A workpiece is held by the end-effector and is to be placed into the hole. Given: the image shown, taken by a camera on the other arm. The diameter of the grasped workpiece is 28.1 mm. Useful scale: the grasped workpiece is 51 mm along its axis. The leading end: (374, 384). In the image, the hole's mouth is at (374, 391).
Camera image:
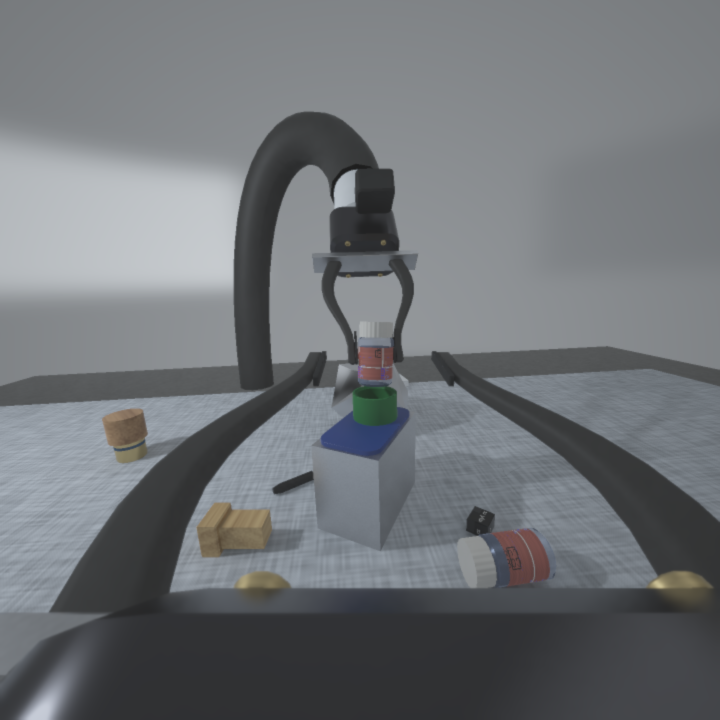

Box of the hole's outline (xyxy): [356, 386, 392, 398]
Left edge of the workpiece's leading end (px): (360, 383)
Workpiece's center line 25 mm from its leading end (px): (375, 353)
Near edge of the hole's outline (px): (374, 398)
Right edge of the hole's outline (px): (392, 391)
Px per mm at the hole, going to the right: 1.2
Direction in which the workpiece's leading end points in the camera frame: [-0.02, 0.99, 0.11]
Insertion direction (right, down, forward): [0.03, 0.97, 0.23]
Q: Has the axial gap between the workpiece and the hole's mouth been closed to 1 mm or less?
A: No
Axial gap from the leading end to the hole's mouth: 7.8 mm
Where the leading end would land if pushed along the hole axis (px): (375, 393)
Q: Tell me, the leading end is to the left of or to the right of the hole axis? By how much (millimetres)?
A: 0.3 mm right
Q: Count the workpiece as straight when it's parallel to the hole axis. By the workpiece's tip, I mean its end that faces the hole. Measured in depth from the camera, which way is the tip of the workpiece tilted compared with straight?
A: Toward the camera
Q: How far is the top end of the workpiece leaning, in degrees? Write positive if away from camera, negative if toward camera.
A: +7°
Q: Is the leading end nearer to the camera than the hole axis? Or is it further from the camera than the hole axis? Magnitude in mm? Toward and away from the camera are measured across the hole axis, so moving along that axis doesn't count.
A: Can't tell exactly from this view: somewhere between 11.0 mm nearer and 0.0 mm. I'd look again from closer, or from another side.
